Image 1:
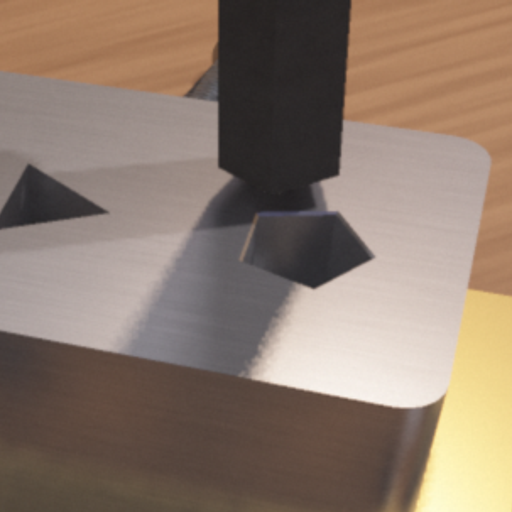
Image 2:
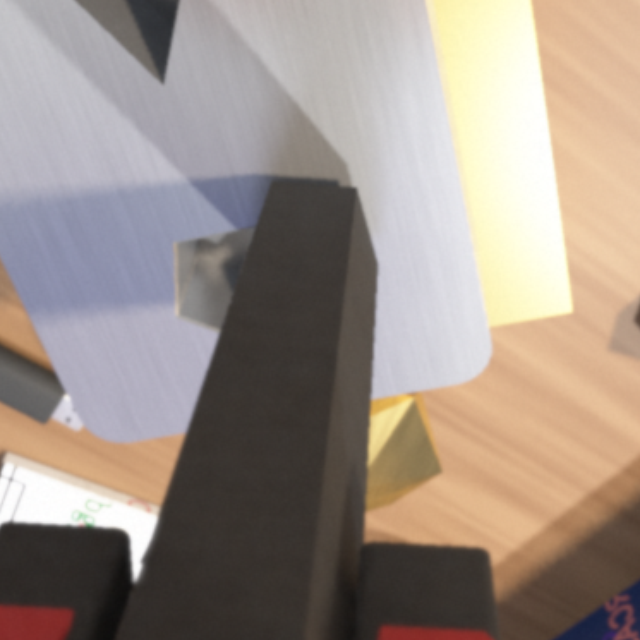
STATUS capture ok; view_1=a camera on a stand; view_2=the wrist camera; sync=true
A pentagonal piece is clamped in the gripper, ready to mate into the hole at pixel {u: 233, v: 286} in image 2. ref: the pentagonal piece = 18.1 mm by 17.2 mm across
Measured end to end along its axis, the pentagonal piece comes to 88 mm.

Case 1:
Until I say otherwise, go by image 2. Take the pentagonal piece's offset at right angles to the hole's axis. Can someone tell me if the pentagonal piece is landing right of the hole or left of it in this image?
It's landing right of it.

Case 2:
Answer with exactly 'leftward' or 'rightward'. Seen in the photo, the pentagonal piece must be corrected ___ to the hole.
leftward

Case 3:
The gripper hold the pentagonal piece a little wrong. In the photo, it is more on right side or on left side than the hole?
Right side

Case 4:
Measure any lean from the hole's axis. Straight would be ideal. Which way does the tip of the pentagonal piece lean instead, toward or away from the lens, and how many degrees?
Away from the lens, 5°

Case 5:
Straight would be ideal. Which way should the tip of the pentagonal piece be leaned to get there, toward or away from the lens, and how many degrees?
Toward the lens, 5°

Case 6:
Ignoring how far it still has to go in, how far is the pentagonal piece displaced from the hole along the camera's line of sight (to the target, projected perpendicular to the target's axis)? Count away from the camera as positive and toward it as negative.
-12 mm

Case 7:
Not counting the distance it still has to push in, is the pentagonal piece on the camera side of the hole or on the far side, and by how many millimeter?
On the camera side, 12 mm.

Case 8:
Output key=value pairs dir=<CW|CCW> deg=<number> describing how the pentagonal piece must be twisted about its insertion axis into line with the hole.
dir=CCW deg=16

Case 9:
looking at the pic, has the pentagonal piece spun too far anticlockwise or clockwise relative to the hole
clockwise
